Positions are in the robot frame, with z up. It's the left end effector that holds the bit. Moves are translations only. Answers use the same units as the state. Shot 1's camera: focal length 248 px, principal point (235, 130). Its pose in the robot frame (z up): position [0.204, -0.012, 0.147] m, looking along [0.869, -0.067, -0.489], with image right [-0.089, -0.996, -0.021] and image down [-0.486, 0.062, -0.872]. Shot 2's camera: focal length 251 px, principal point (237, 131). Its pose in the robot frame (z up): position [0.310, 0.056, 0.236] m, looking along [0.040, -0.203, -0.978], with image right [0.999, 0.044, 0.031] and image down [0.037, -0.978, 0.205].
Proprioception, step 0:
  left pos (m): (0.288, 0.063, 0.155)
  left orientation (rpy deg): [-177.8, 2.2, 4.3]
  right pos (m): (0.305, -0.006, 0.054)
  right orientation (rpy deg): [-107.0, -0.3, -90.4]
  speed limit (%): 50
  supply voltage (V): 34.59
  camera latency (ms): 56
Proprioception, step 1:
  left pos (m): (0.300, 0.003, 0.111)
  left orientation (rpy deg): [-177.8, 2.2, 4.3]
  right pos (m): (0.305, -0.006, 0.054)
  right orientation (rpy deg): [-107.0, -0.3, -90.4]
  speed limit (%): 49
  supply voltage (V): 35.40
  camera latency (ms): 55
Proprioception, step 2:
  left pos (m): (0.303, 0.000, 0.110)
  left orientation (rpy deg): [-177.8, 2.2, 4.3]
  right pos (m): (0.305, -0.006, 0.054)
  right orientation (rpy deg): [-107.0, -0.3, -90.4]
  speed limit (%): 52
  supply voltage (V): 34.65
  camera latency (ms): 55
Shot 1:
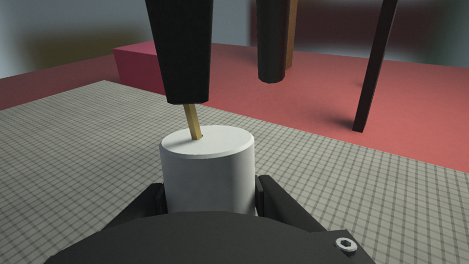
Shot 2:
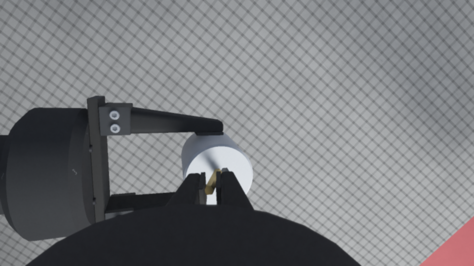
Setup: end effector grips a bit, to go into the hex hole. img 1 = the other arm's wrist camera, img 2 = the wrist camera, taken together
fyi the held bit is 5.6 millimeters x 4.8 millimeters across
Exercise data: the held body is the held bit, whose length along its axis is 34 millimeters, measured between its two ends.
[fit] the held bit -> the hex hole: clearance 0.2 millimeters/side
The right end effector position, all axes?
(0.305, -0.006, 0.054)
